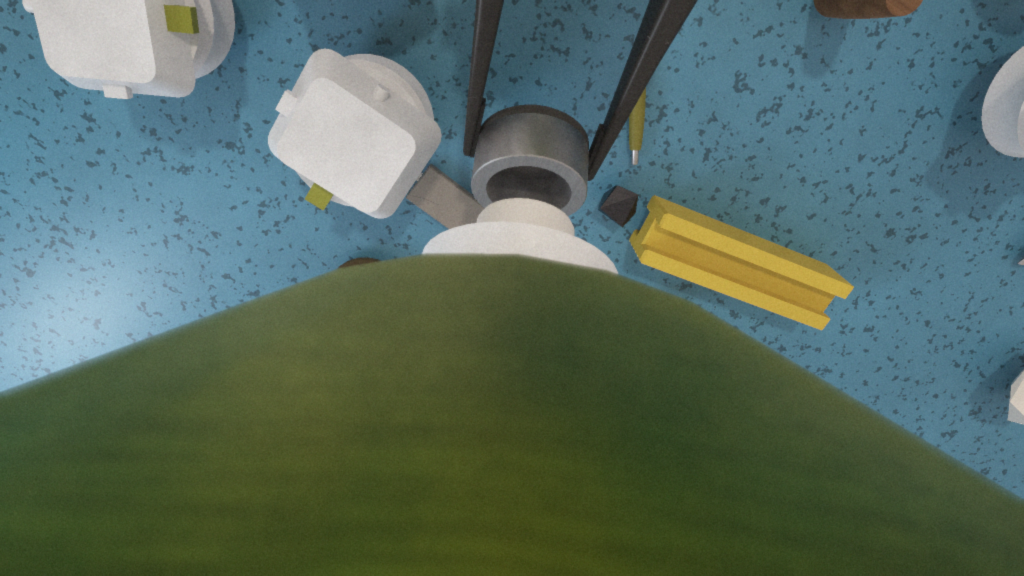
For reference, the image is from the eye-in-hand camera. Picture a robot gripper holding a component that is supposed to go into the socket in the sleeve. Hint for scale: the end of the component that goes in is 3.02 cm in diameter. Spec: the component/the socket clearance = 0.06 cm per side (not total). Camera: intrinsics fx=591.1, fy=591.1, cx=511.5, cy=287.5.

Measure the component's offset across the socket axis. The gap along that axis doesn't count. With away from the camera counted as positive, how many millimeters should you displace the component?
24.8 mm
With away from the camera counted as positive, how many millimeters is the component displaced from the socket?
-24.8 mm
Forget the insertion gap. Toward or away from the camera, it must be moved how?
Away from the camera
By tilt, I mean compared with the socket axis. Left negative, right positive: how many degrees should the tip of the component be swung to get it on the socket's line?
-2.2°
